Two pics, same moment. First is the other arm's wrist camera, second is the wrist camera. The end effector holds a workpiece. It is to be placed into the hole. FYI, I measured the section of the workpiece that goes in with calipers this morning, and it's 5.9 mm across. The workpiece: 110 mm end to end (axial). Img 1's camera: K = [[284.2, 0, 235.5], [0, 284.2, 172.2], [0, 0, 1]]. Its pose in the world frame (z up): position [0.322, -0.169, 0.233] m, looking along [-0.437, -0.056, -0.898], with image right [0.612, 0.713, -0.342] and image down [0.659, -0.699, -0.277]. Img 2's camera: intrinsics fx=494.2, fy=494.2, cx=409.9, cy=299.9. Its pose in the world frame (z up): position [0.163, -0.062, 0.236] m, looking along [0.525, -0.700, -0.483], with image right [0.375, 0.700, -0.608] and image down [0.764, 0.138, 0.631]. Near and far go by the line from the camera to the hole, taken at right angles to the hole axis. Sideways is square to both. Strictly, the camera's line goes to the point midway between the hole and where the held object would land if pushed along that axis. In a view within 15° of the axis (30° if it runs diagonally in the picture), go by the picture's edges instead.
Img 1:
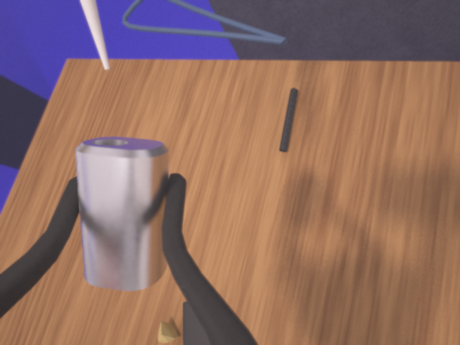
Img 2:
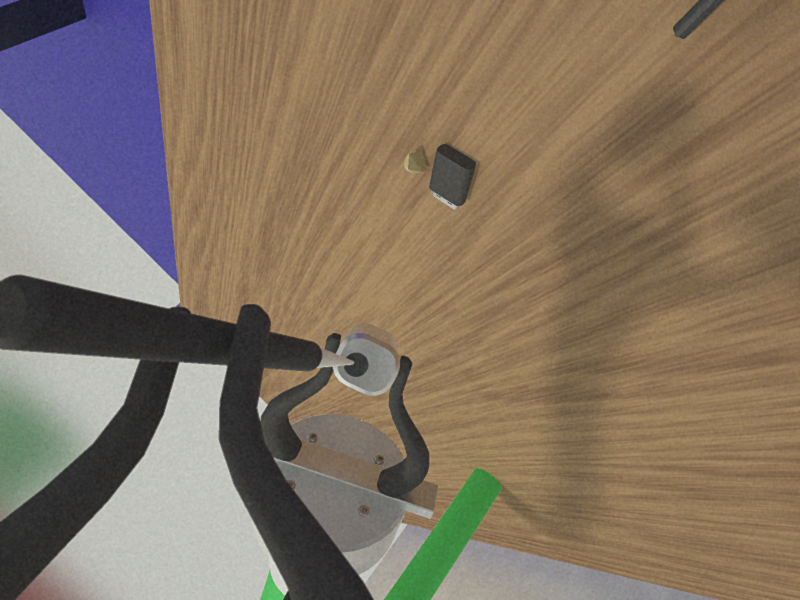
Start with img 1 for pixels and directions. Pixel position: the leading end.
(107, 69)
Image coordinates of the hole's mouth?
(110, 142)
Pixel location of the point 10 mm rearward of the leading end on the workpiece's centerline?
(96, 29)
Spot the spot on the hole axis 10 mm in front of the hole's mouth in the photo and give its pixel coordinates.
(108, 103)
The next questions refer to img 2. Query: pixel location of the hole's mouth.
(356, 364)
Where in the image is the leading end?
(352, 362)
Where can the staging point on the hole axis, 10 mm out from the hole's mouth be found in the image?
(354, 370)
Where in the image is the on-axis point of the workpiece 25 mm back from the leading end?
(323, 358)
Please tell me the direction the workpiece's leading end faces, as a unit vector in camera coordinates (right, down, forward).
[0.19, 0.17, 0.97]
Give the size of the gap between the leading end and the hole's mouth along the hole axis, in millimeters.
18
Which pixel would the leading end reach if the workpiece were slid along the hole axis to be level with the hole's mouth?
(355, 353)
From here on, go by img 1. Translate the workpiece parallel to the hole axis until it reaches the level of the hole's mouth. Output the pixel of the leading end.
(110, 139)
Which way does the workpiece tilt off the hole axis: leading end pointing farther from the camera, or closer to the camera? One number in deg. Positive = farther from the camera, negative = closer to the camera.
-13
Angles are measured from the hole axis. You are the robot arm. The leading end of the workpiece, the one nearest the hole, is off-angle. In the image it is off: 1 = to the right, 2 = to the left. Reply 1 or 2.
1
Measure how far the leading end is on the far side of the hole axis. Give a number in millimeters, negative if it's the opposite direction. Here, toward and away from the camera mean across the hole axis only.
4
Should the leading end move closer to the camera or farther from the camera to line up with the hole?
closer
